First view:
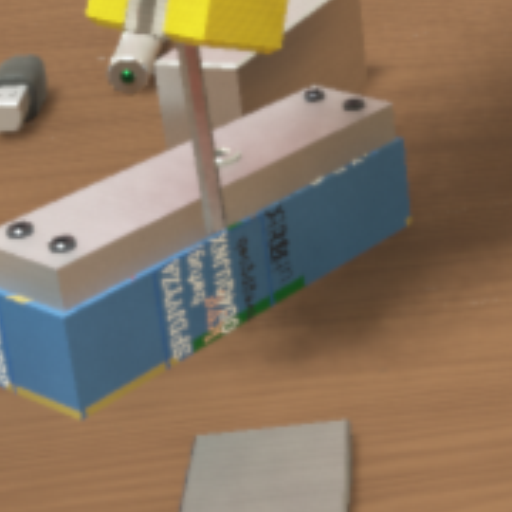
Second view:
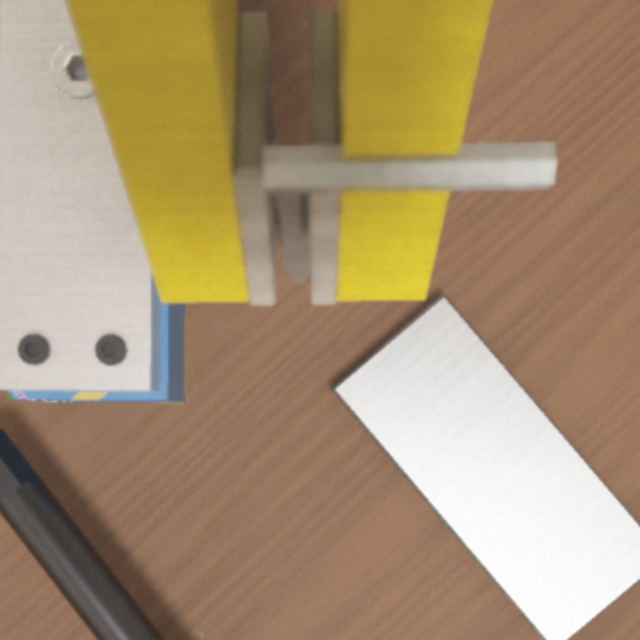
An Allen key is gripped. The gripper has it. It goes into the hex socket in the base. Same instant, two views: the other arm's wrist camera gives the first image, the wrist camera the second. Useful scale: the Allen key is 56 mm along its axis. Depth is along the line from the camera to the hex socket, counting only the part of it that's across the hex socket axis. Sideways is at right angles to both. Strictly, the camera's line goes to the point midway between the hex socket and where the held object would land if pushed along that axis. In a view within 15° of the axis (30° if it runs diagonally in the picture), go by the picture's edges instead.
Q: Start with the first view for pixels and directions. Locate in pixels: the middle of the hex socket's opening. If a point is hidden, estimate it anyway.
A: (218, 152)
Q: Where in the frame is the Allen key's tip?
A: (216, 228)
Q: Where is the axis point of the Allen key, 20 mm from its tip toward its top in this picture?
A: (198, 112)
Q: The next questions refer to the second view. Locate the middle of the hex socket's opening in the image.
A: (78, 66)
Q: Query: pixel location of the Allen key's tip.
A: (298, 272)
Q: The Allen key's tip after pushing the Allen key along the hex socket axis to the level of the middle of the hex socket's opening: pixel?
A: (298, 277)
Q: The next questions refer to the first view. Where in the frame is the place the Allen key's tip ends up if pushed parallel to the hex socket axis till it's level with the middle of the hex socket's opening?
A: (219, 251)
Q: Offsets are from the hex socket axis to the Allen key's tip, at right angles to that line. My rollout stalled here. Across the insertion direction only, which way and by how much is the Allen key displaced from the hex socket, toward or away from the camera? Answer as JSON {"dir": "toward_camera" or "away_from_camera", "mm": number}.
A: {"dir": "toward_camera", "mm": 41.8}
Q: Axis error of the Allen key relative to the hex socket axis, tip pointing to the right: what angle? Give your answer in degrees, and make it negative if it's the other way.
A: 1
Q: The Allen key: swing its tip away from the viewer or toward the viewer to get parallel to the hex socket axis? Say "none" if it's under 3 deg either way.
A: none
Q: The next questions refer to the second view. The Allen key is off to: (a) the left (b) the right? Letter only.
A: b
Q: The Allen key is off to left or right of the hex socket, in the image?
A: Right
